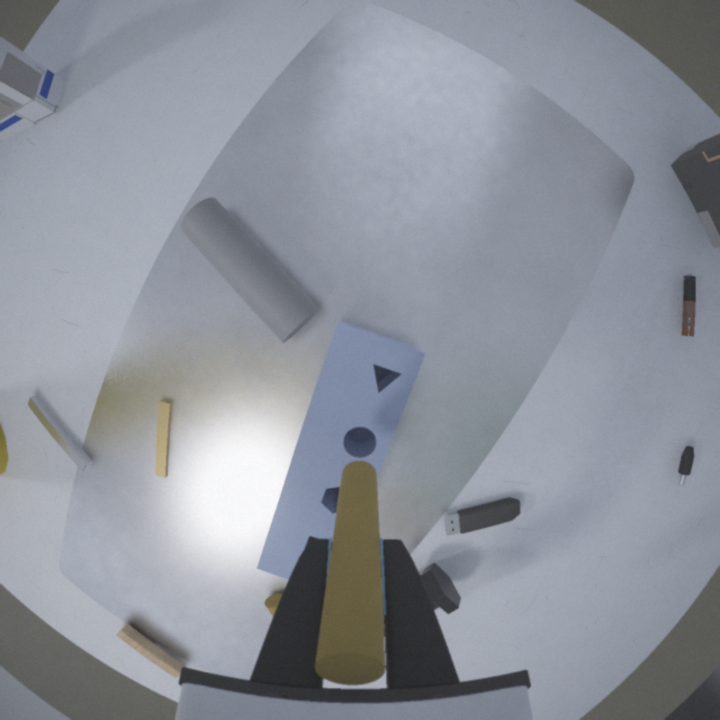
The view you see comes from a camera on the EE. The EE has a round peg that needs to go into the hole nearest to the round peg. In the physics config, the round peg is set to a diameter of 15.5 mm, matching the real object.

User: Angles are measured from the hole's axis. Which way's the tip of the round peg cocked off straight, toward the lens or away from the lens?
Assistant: Toward
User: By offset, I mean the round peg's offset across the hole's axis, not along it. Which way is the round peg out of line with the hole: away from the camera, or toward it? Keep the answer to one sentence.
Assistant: It is out of line away from the camera.
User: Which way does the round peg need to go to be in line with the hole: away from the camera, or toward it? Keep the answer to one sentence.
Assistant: It needs to go toward the camera.
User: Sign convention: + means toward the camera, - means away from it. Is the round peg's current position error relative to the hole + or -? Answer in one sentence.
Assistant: The error is -.
